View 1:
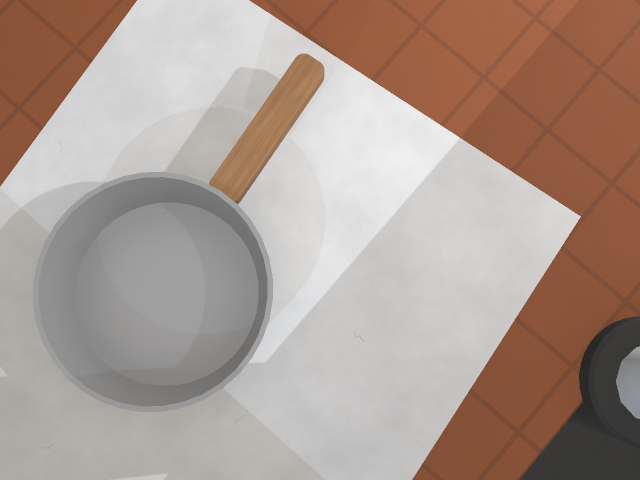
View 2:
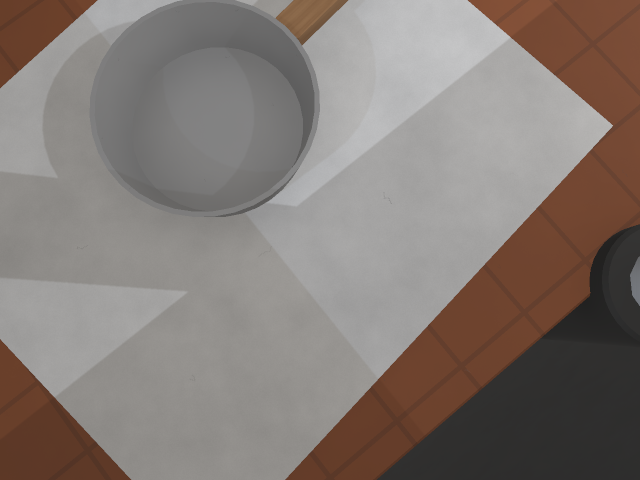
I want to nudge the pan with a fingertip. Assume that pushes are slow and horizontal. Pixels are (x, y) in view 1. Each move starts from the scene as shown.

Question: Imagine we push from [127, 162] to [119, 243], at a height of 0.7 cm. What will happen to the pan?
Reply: It slides, and turns counterclockwise by about 15° (seen from above).

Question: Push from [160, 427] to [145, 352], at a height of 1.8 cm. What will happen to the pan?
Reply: It slides, and turns clockwise by about 10° (seen from above).

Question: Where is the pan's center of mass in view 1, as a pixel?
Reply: [169, 283]

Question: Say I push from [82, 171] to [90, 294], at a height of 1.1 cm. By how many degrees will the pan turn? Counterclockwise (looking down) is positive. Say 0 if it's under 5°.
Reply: 36

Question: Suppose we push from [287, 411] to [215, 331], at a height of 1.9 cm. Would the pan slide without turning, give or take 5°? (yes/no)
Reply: yes

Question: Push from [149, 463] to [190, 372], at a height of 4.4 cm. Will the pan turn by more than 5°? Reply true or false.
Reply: true

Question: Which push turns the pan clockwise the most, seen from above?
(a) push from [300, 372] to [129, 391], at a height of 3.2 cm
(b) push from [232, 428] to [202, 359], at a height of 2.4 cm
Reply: (a)

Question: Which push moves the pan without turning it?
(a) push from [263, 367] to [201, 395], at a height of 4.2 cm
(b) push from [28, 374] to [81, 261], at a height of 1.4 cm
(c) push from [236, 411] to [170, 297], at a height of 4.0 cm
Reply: (c)
